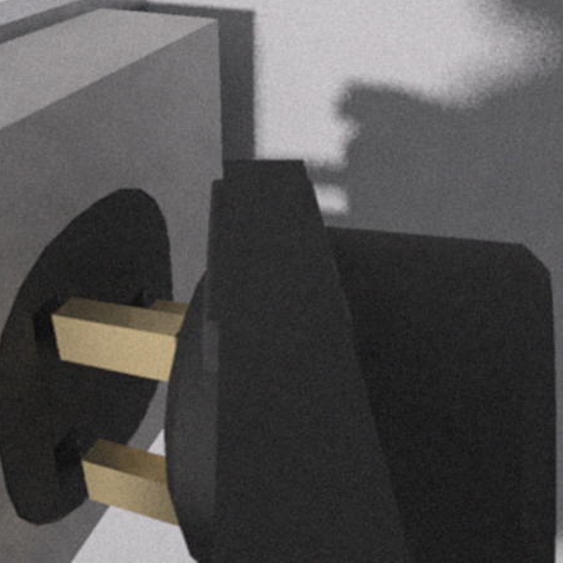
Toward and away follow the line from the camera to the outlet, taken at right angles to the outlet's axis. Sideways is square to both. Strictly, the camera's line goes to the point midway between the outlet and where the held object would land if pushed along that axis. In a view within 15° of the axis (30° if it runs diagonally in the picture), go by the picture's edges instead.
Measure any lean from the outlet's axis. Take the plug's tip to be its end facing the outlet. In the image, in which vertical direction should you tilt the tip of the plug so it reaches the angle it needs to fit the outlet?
Up
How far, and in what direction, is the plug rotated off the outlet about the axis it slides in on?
3 degrees clockwise
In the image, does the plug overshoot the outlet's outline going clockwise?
Yes.
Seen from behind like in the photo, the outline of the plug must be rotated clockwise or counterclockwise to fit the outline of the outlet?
counterclockwise
